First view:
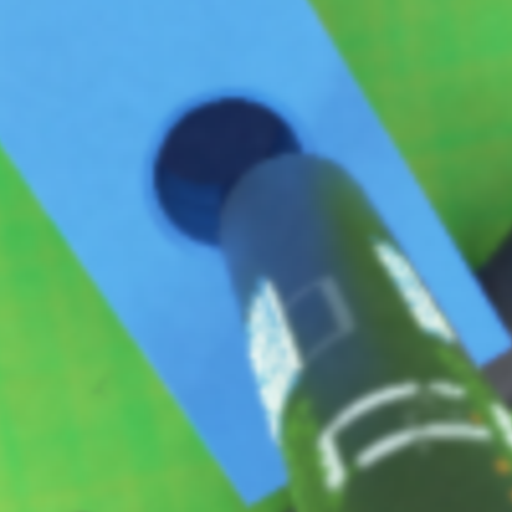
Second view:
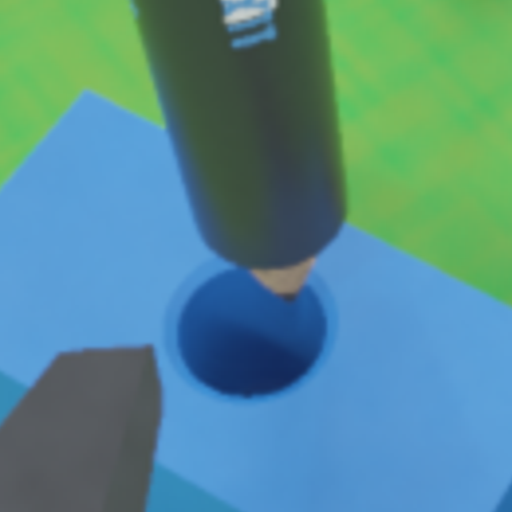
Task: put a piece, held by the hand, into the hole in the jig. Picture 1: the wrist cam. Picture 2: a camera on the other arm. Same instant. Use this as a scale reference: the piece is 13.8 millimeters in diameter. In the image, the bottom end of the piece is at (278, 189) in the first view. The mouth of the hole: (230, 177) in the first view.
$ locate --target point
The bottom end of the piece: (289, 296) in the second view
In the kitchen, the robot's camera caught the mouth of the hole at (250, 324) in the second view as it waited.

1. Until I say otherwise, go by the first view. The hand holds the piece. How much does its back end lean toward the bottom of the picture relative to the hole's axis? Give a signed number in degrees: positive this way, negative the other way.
-1
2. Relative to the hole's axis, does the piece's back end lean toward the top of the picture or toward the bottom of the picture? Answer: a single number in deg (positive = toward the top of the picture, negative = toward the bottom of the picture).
1
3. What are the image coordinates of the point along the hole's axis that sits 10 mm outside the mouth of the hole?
(238, 201)
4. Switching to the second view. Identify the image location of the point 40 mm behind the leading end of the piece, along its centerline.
(237, 40)
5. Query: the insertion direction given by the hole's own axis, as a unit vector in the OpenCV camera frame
[0.02, 0.47, 0.88]
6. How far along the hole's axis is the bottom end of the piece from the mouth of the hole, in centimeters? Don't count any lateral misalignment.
0.32 cm
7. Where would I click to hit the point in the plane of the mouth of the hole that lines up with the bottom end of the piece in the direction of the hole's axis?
(292, 311)
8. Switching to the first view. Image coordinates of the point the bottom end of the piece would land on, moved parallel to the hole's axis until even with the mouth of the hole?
(275, 182)
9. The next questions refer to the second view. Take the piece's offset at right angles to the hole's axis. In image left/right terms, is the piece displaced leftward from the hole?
No
